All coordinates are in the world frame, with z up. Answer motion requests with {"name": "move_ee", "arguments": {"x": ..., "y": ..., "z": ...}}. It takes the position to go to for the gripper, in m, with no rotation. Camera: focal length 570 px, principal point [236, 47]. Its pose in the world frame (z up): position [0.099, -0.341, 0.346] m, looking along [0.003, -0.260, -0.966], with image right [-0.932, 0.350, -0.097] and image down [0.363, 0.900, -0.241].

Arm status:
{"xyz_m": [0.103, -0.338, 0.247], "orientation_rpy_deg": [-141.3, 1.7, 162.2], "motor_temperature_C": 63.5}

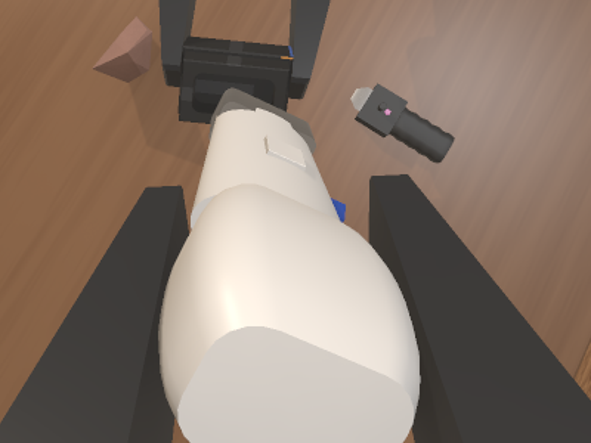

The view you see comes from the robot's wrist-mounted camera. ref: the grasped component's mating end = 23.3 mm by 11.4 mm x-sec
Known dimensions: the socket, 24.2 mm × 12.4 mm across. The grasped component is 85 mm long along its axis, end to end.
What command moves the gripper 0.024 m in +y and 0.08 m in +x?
{"name": "move_ee", "arguments": {"x": 0.183, "y": -0.314, "z": 0.247}}
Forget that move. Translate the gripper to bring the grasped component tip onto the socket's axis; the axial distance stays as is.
{"name": "move_ee", "arguments": {"x": 0.111, "y": -0.339, "z": 0.246}}
